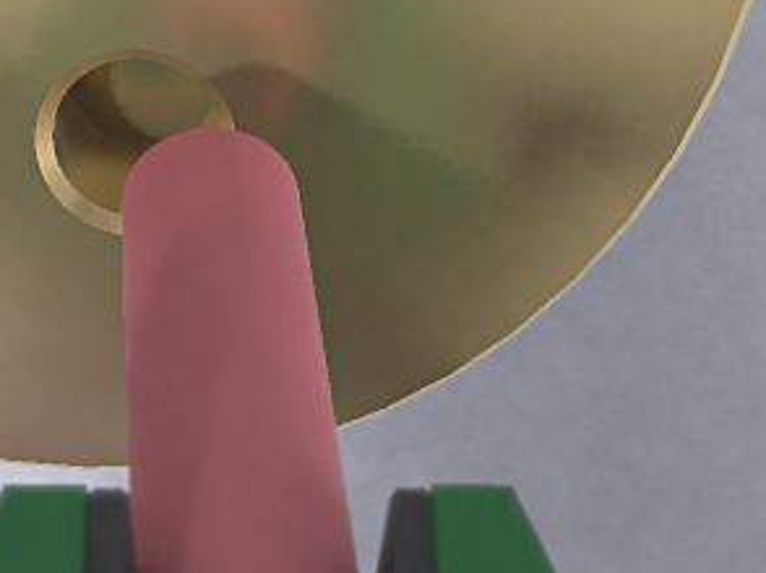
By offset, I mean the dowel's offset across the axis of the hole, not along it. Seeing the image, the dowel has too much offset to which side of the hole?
The right

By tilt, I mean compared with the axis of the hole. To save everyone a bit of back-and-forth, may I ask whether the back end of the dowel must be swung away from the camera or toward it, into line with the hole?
Toward

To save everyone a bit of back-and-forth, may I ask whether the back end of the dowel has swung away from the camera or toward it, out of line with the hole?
Away

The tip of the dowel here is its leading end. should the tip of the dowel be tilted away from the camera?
yes

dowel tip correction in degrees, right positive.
4

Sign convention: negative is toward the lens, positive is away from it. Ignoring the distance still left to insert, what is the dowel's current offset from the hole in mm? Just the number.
-1
